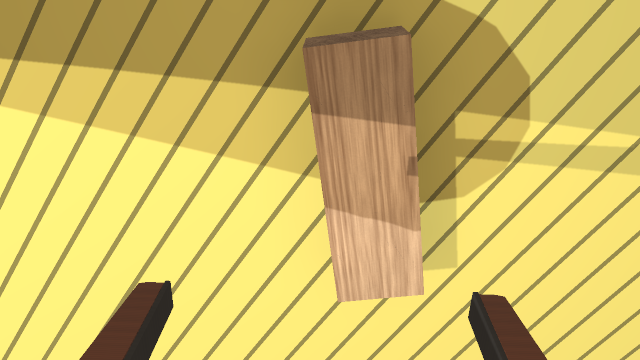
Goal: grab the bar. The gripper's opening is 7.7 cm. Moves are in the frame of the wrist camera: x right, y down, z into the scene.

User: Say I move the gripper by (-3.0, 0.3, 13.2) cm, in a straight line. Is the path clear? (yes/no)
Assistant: no
